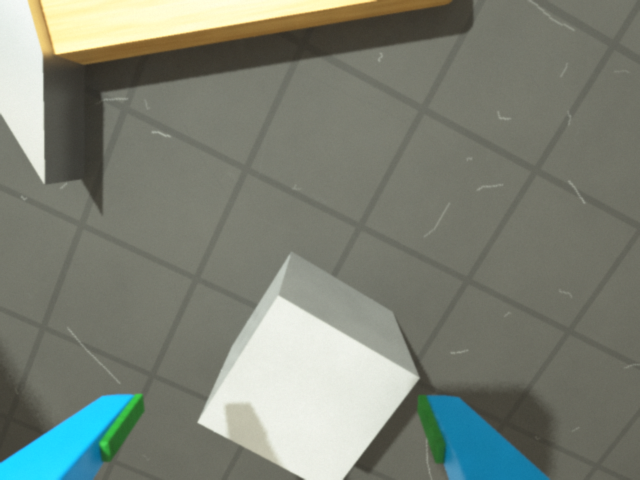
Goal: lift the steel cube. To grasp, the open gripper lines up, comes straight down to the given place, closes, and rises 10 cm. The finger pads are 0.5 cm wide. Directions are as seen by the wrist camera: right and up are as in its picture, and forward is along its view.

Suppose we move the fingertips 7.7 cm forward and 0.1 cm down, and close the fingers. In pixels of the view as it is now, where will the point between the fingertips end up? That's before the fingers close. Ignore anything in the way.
[297, 330]

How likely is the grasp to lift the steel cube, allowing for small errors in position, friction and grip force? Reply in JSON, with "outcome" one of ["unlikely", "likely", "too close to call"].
{"outcome": "unlikely"}
